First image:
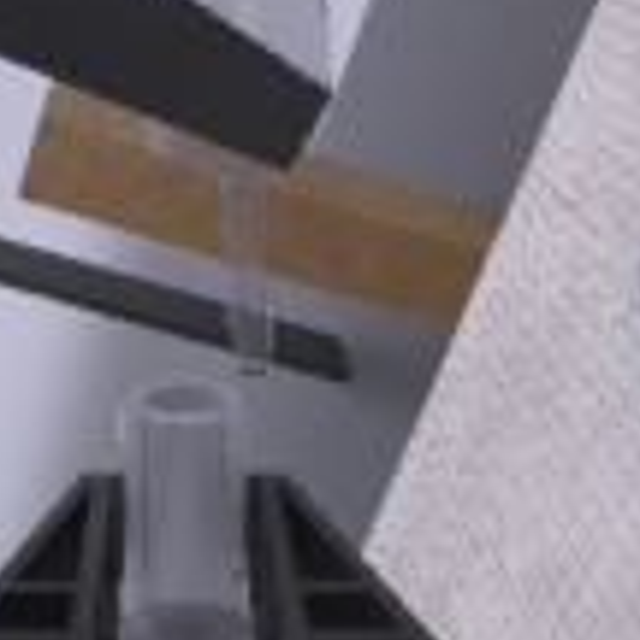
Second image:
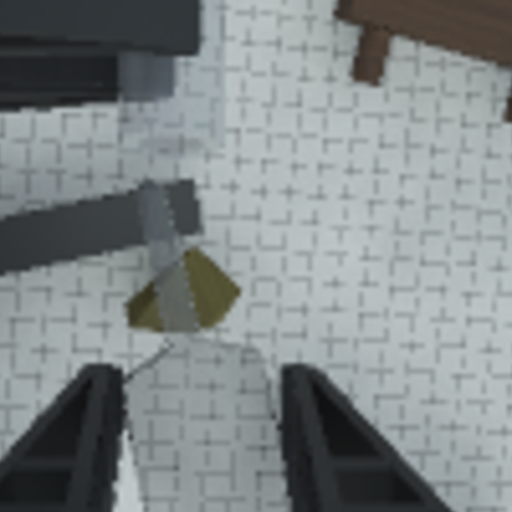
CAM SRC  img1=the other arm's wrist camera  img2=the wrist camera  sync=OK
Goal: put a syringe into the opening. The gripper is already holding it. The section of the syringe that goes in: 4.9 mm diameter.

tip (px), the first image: (251, 373)
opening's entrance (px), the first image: (184, 400)
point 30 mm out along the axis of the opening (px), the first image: (185, 135)
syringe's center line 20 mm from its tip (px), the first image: (243, 191)
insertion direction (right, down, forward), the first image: [0.00, 0.94, 0.33]
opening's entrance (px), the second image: (171, 144)
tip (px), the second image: (148, 185)
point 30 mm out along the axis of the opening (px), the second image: (169, 375)
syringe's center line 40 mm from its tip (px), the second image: (214, 480)
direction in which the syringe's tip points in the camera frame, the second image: [-0.22, -0.95, 0.20]
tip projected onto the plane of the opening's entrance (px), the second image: (149, 157)
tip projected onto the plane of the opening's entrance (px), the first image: (250, 406)

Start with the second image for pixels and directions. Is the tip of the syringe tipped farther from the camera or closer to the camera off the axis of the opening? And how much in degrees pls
farther, 1 deg

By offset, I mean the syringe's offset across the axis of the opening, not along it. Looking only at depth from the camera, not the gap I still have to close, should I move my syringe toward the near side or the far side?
Toward the near side.

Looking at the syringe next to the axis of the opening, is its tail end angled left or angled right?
right

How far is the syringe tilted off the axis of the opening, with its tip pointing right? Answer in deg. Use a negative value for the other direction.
-13
